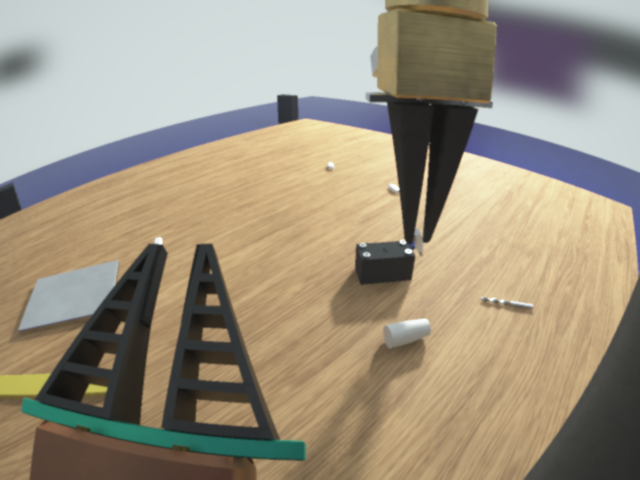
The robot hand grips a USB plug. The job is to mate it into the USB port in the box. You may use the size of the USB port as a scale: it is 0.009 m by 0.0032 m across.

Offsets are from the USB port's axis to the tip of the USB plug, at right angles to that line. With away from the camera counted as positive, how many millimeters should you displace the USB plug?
10 mm
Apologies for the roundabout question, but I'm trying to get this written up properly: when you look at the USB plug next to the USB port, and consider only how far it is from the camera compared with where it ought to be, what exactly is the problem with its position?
It's too close to the camera
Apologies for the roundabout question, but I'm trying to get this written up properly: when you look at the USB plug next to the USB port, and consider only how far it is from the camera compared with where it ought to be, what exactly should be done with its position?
Move it farther from the camera
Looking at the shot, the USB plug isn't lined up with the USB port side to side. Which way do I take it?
Left
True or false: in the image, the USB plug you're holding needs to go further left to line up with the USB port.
True
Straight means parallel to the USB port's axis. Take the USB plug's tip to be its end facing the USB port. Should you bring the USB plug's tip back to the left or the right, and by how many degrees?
The left, 14°
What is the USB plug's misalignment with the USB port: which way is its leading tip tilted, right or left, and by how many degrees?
Right, 14 degrees
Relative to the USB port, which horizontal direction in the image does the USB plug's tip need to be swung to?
Left
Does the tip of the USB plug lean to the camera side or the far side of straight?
It leans to the far side, by 16°.
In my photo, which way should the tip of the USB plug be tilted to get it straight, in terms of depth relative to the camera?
Toward the camera
